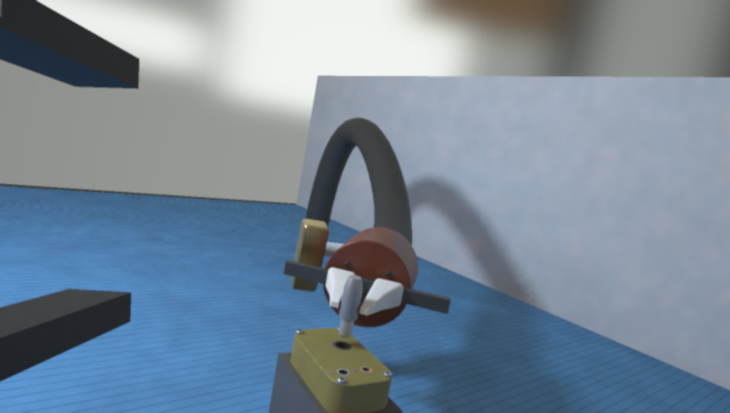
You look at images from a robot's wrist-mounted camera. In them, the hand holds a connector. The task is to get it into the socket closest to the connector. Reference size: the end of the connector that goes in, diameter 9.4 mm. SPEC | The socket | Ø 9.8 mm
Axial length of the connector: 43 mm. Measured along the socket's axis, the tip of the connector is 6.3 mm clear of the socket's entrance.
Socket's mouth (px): (342, 345)
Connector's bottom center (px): (344, 335)
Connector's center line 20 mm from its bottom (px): (349, 308)
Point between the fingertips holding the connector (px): (349, 307)
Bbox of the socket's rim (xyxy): [335, 342, 349, 348]
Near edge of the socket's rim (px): (341, 348)
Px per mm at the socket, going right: 1.5
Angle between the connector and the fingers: 90°
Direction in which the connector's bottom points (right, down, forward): [-0.17, 0.97, 0.16]
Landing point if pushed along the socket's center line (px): (343, 343)
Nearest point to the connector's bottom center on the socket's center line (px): (343, 336)
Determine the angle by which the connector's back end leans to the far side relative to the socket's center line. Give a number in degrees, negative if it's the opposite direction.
-1
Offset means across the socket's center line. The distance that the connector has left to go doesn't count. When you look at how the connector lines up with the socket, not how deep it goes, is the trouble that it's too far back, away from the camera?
Yes
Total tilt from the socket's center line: 1°
